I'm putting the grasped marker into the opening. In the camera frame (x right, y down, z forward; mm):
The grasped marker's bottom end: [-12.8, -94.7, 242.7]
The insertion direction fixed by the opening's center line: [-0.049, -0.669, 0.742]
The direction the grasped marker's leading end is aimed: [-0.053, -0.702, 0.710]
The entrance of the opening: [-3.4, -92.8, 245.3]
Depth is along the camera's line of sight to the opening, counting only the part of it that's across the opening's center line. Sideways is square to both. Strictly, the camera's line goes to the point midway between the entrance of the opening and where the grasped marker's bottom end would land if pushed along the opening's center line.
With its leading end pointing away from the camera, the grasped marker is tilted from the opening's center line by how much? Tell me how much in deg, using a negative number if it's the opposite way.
-3
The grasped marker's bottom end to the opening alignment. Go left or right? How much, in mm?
9 mm right
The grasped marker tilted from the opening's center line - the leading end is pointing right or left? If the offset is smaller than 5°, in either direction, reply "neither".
neither
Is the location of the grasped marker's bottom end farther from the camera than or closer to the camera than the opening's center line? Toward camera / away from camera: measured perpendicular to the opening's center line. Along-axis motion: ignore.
Closer
